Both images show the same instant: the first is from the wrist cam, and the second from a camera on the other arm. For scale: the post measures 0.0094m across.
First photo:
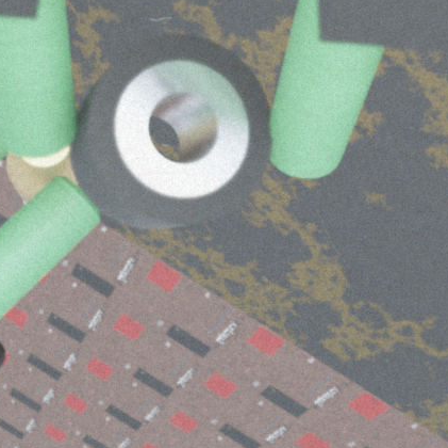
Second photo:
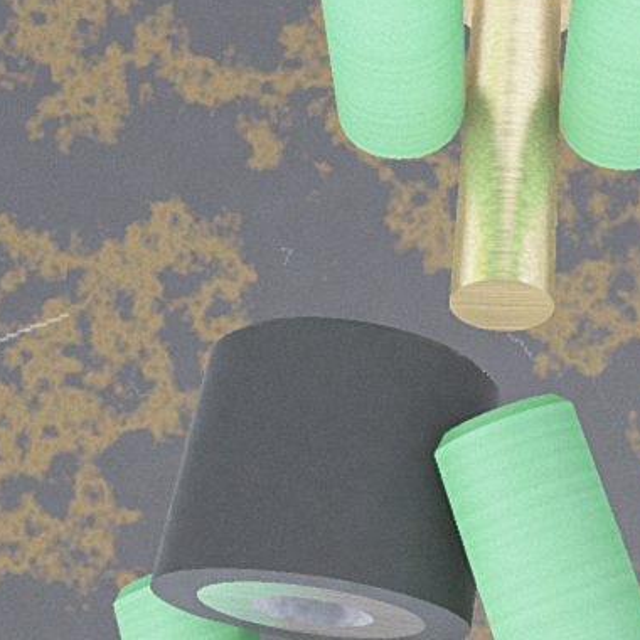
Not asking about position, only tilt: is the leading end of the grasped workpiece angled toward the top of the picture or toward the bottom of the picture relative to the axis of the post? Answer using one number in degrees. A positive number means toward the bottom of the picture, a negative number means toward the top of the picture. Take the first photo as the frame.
0

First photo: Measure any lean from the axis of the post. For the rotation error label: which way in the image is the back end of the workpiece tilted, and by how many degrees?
Right, 6°

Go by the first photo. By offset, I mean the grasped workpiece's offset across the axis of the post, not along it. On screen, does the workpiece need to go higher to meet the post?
Yes

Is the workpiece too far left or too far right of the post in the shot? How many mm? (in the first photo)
Right, 17.8 mm

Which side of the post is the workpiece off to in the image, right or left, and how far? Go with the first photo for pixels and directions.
Right, 17.8 mm
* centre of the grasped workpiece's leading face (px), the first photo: (150, 146)
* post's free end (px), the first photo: (43, 138)
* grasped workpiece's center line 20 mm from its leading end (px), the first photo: (180, 129)
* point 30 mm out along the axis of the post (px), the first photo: (39, 108)
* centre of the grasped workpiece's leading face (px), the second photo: (357, 375)
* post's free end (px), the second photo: (501, 305)
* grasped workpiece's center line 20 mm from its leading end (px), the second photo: (316, 590)
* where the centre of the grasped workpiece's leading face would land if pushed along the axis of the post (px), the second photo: (359, 359)
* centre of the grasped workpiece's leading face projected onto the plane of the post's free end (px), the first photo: (148, 148)
